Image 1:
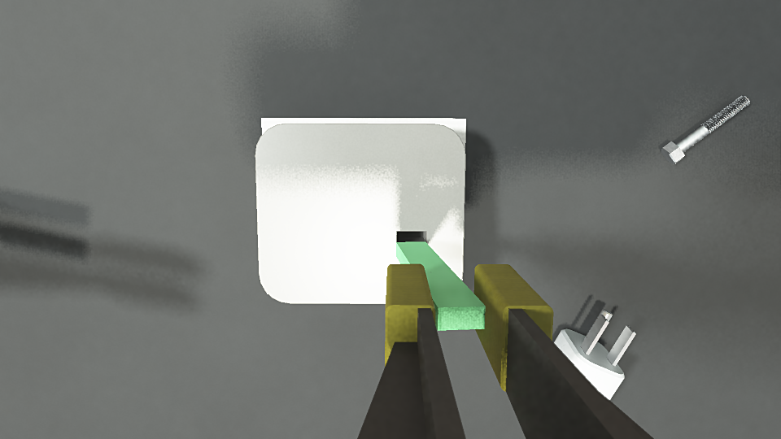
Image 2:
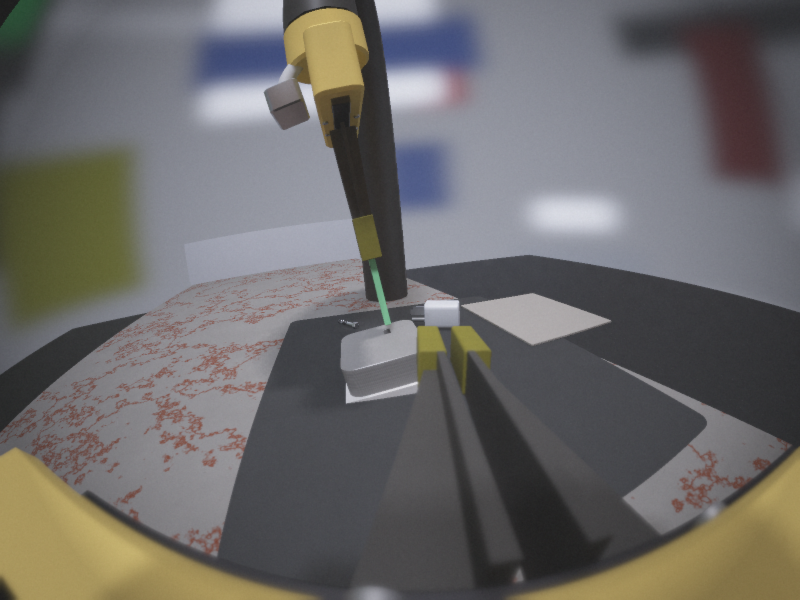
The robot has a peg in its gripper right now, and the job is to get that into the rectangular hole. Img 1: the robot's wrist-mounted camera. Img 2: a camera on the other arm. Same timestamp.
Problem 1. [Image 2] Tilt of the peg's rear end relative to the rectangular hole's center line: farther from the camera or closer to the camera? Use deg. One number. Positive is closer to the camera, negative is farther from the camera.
-6.4
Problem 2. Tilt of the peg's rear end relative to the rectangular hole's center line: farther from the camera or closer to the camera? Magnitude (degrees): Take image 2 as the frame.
6.4° farther
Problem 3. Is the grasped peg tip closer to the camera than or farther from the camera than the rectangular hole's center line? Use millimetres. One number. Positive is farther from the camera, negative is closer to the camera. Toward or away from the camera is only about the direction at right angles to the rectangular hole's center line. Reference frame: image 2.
-1
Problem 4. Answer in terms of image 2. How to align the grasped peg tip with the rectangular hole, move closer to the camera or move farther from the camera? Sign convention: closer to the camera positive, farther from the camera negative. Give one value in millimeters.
-1
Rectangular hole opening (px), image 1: (411, 238)
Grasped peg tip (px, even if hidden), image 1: (410, 248)
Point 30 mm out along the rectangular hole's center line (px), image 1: (415, 255)
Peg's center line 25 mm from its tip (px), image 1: (422, 264)
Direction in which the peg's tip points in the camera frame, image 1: [-0.11, -0.14, 0.98]
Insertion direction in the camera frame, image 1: [0.00, -0.14, 0.99]
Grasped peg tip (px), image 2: (387, 323)
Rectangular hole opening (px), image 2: (386, 331)
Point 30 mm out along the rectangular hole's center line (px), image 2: (378, 299)
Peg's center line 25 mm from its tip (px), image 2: (380, 296)
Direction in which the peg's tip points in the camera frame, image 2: [0.23, 0.96, 0.17]
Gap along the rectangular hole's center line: 7 mm
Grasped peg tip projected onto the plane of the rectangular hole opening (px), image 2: (389, 331)
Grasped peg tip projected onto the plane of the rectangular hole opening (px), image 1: (409, 245)
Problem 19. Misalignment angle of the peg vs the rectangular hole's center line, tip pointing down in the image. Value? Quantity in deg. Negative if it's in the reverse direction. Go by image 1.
-0.2
